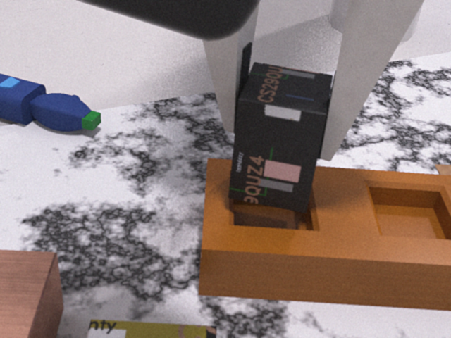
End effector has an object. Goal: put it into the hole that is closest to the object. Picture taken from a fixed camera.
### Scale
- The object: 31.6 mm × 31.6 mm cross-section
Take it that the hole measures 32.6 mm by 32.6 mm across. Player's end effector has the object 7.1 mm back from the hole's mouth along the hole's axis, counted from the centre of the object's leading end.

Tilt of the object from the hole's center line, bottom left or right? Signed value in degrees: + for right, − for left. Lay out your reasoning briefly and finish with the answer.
Bottom at (272, 183)
30 mm back along its center line: (282, 122)
If it were straight, that would be at (282, 122)
The difference has a component of 0.0 px right
At about 2.58 px/mm, that's 0.0 / 2.58 = 0.0 mm
Its tail end leans asin(0.0 / 30) = 0° that way
Answer: 0
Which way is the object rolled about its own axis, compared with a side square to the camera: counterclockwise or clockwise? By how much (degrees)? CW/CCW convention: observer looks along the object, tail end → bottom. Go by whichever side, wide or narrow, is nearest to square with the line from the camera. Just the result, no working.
clockwise, 3°
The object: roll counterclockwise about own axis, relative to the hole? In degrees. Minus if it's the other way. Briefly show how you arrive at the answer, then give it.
Across its bottom, its midline runs from (237, 176) to (308, 190)
Matched to the hole, that would run from (236, 180) to (308, 185)
So it's rolled about 12° clockwise
Answer: -12
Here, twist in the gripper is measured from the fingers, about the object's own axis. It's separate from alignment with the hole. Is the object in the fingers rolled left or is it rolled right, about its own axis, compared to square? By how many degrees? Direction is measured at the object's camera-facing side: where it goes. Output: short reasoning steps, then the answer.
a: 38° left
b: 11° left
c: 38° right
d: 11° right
Across its bottom, its midline runs from (237, 176) to (308, 190)
Square in the fingers, that would run from (239, 172) to (307, 194)
So it's rolled about 11° right
Answer: d
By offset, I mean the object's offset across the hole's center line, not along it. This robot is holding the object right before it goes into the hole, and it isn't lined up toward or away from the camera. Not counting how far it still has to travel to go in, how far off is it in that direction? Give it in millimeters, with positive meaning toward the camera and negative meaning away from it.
-1.7 mm
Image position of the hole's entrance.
(272, 199)
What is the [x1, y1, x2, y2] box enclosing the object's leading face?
[229, 156, 312, 213]
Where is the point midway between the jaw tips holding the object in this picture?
(278, 142)
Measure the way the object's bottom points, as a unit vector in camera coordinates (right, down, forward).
[-0.08, 0.80, 0.59]
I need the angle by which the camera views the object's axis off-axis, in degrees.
53°
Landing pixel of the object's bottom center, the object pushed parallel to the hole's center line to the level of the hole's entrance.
(270, 196)
